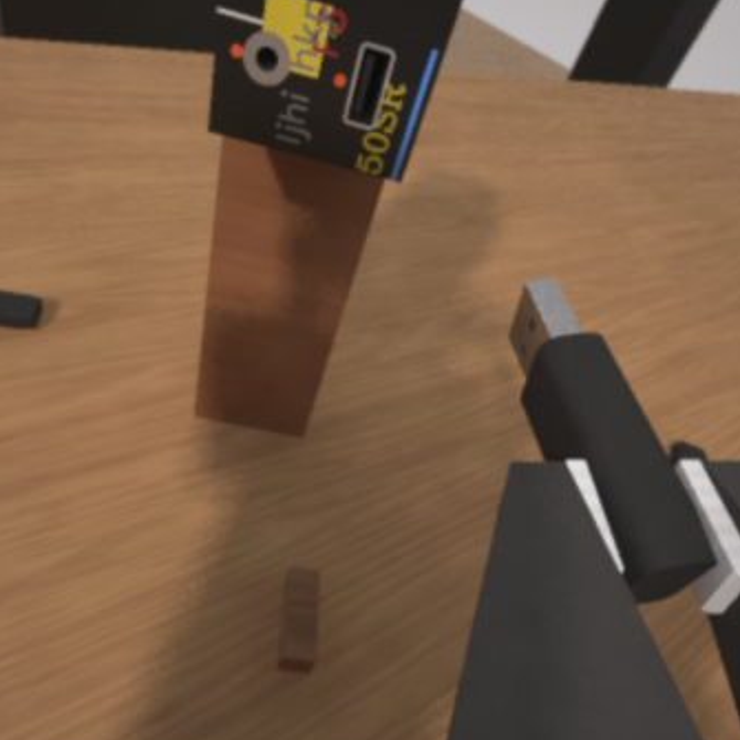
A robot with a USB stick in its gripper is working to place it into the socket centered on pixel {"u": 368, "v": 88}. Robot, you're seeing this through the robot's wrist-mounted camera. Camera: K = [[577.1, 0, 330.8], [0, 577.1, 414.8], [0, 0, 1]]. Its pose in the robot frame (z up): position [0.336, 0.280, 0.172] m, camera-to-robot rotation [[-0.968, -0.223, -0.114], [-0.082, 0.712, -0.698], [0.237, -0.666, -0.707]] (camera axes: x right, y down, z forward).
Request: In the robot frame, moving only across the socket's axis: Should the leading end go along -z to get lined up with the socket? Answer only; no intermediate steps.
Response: No
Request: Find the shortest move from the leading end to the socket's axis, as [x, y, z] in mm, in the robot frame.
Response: [29.1, 1.0, 11.1]
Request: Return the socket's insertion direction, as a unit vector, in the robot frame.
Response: [0.04, -1.00, 0.00]
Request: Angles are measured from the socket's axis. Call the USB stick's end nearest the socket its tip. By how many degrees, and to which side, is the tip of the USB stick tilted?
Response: 7° to the left
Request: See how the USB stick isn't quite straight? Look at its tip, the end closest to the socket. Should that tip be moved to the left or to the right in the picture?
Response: Right
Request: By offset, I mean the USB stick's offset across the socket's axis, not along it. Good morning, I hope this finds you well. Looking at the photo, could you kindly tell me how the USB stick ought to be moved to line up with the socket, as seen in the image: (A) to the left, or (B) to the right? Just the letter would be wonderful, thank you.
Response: A
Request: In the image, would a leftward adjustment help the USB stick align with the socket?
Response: Yes
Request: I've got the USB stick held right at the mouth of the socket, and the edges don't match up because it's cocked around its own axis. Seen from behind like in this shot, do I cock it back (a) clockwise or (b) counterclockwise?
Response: a
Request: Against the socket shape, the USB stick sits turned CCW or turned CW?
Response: CCW
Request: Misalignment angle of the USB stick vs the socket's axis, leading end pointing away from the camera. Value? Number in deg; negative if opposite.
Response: -12
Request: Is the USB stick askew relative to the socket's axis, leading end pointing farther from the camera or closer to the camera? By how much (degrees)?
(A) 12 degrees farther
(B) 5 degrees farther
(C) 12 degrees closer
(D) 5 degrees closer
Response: C
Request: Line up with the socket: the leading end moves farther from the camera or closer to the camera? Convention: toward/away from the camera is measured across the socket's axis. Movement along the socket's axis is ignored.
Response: Closer
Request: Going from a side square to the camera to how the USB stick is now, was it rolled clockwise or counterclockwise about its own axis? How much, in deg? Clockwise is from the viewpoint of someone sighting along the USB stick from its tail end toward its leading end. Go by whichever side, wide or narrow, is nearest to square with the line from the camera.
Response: 29 degrees clockwise
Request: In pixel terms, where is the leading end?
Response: (529, 308)
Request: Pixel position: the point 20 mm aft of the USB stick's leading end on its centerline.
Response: (579, 414)
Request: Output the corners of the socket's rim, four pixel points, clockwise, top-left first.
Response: (364, 45), (392, 54), (371, 127), (346, 119)
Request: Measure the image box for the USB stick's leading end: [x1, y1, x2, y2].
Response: [507, 276, 554, 336]
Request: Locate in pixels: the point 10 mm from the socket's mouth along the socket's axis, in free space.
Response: (368, 107)
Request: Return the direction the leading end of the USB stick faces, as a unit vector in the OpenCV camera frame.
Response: [-0.14, -0.81, 0.57]
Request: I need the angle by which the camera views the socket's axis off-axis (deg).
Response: 16
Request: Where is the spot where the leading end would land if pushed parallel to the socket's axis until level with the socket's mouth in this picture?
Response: (490, 186)
